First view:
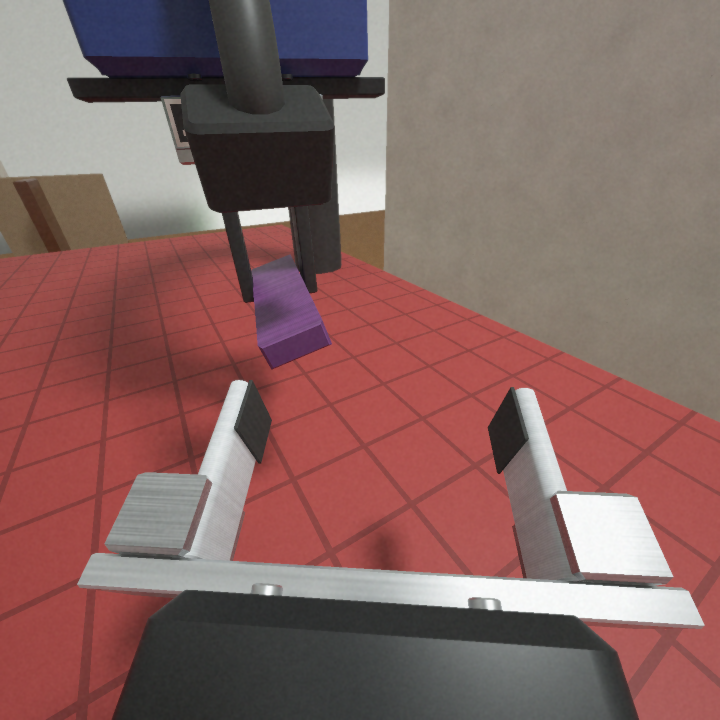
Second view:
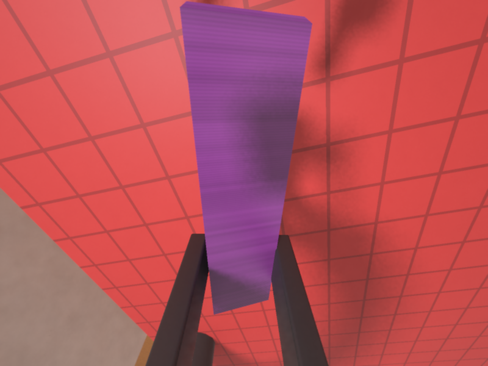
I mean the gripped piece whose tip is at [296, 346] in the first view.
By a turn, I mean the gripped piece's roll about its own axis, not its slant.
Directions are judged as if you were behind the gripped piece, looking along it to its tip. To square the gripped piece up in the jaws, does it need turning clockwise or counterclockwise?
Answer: Counterclockwise

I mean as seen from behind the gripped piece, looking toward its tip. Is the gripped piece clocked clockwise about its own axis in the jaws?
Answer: Yes

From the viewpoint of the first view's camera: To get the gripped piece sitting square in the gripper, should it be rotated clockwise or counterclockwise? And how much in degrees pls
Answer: Clockwise, 14.3 degrees
